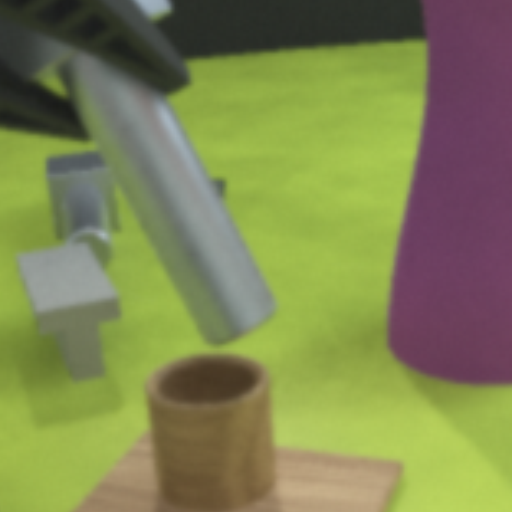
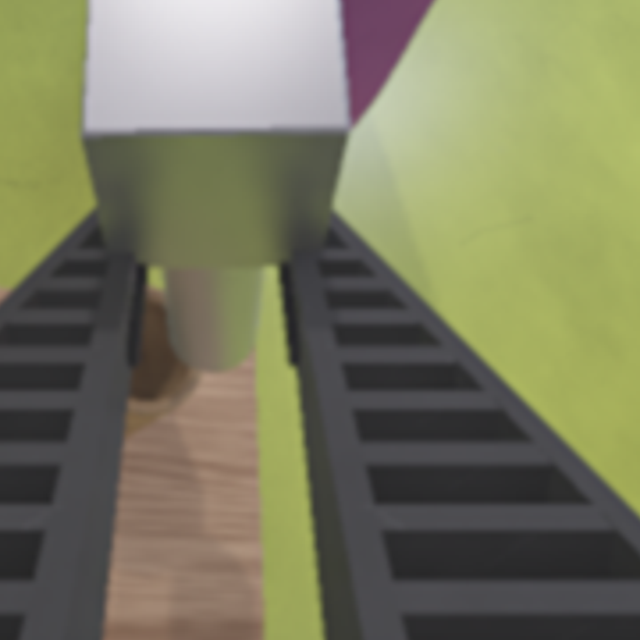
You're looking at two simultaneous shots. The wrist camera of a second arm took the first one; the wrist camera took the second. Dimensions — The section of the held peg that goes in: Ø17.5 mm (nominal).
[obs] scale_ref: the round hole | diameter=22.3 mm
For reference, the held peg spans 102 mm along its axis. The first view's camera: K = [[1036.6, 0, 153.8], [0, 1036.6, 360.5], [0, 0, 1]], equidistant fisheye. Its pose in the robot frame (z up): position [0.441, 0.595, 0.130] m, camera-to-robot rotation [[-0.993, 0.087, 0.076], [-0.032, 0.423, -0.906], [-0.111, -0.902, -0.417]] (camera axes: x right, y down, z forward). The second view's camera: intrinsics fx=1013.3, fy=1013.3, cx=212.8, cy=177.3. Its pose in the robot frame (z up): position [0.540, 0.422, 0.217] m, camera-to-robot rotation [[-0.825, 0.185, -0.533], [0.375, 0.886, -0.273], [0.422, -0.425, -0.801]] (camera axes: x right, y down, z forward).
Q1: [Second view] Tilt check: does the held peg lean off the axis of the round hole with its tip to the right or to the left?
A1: Right
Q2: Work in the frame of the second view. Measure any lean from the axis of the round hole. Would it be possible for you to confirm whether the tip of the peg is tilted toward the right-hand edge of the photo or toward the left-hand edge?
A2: It is tilted toward the right-hand edge.
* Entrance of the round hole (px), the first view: (206, 378)
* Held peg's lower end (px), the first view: (243, 328)
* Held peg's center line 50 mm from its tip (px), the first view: (129, 117)
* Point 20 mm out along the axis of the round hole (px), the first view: (198, 293)
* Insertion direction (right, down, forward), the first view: [0.11, 0.90, 0.42]
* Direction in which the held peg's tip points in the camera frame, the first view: [0.48, 0.86, 0.20]
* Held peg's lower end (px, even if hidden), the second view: (213, 331)
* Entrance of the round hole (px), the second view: (145, 346)
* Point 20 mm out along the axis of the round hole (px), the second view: (184, 315)
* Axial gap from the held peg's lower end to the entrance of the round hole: 12.7 mm
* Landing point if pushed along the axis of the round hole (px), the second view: (187, 350)
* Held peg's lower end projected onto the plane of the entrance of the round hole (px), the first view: (248, 381)
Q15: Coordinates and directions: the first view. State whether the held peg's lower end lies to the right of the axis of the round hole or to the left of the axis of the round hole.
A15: Right
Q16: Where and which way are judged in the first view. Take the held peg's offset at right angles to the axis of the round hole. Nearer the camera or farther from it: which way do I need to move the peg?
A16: Farther from it.
